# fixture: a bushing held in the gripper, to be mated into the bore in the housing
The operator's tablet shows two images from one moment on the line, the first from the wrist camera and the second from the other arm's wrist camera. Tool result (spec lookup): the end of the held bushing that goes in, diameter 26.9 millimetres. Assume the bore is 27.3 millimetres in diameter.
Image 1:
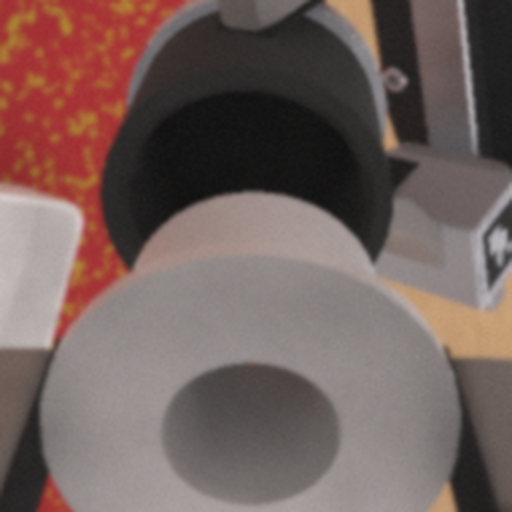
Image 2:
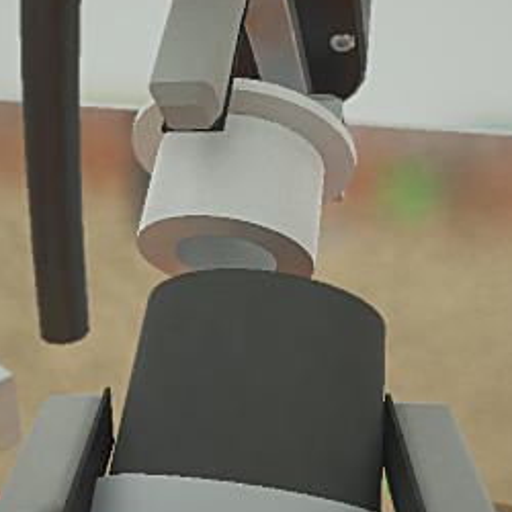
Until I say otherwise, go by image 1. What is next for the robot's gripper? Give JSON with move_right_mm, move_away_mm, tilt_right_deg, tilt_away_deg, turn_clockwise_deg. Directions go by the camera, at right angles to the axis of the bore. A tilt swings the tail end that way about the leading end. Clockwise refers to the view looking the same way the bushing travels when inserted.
{"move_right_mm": -1.9, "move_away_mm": -6.8, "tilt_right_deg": -2, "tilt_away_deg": 1, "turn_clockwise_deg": 0}
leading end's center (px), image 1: (253, 304)
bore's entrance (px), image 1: (246, 205)
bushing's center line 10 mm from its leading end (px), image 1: (252, 364)
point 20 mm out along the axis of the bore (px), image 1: (233, 310)
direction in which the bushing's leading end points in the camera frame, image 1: [0.00, -0.37, 0.93]
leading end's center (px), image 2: (224, 258)
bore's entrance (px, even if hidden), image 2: (264, 321)
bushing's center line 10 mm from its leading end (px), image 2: (234, 201)
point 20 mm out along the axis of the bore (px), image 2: (279, 202)
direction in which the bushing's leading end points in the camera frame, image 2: [-0.14, 0.86, -0.48]
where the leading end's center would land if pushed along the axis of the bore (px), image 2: (215, 315)
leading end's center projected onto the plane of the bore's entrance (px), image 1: (257, 257)
